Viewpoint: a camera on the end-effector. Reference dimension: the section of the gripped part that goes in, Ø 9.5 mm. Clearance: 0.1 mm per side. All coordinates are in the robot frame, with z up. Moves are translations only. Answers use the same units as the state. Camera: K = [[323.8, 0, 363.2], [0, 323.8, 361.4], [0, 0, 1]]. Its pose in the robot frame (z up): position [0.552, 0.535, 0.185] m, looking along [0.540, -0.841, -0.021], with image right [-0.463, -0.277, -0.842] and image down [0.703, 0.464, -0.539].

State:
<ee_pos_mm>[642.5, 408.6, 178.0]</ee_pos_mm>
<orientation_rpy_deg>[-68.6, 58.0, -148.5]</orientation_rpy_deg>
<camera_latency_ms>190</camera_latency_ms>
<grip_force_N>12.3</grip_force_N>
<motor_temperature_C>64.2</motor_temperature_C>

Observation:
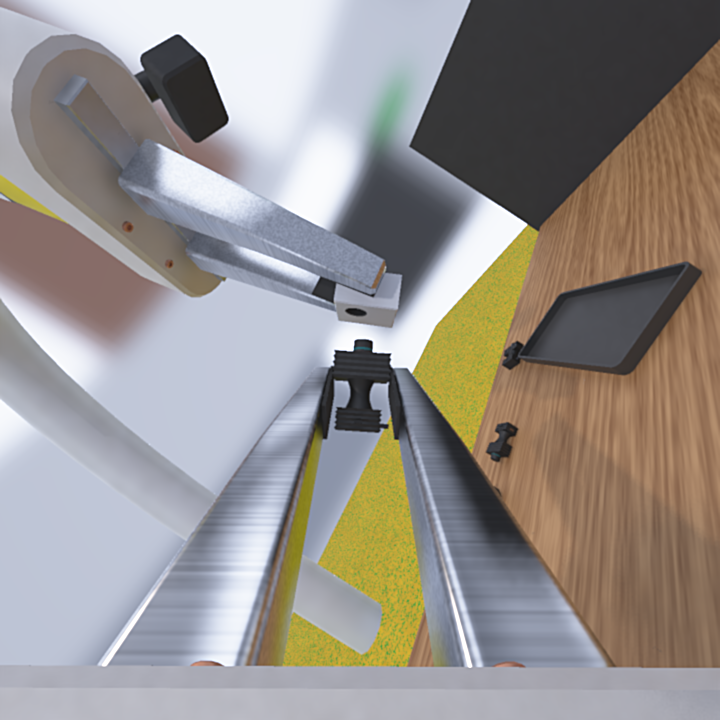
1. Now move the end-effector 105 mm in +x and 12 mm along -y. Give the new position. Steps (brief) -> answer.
Now at [642.5, 408.6, 178.0]
Move by [105.0, -12.0, 0.0]
x: 642.5 + 105.0 = 747.5
y: 408.6 - 12.0 = 396.6
z: 178.0 + 0.0 = 178.0
=> [747.5, 396.6, 178.0]
